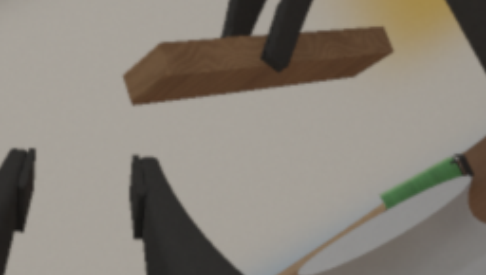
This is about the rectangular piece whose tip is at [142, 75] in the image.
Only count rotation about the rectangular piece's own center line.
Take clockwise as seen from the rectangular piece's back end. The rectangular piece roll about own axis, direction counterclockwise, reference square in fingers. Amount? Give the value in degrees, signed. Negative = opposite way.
-8

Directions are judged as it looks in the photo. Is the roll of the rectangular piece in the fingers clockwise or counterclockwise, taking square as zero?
counterclockwise

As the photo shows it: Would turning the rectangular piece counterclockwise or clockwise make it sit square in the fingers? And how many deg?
clockwise, 8°

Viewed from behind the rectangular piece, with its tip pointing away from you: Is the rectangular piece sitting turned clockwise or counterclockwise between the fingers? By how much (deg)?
clockwise, 8°
